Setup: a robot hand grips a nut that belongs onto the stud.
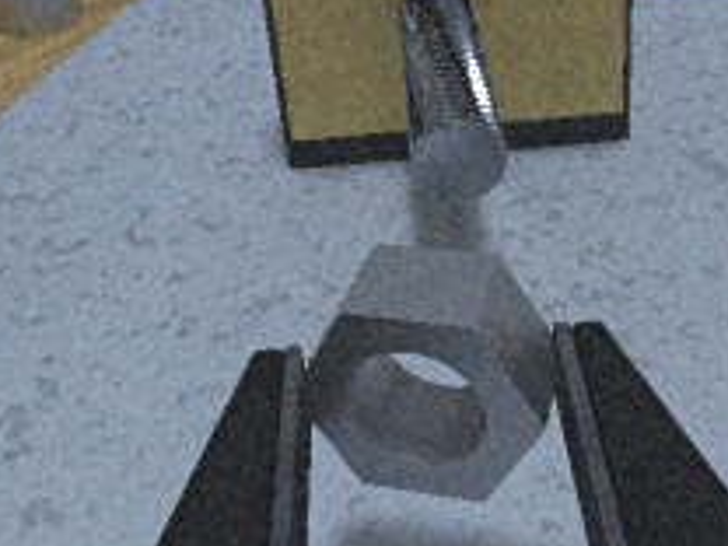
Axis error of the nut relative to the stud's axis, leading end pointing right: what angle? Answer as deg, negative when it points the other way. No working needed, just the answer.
18
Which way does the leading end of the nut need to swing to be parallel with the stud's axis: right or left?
left
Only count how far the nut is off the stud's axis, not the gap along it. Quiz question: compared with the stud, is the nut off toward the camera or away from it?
Toward it
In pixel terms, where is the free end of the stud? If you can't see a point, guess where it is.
(460, 163)
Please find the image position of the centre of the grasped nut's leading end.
(443, 333)
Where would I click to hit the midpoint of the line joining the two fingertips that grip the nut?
(430, 368)
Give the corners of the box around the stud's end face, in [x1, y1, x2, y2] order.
[415, 124, 505, 201]
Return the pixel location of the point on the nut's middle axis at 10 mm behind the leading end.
(422, 389)
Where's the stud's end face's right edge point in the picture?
(505, 157)
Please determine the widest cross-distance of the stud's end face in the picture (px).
90 px
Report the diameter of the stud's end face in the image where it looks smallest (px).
76 px
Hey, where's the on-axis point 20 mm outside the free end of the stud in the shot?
(472, 235)
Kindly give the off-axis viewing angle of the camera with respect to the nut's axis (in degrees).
42°
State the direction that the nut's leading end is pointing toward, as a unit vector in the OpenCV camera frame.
[0.27, -0.48, 0.83]
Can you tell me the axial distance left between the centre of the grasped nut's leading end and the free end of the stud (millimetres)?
46.4 mm
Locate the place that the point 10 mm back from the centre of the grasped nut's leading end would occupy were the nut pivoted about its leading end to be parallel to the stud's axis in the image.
(449, 391)
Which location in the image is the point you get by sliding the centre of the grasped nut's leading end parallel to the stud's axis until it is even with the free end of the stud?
(422, 142)
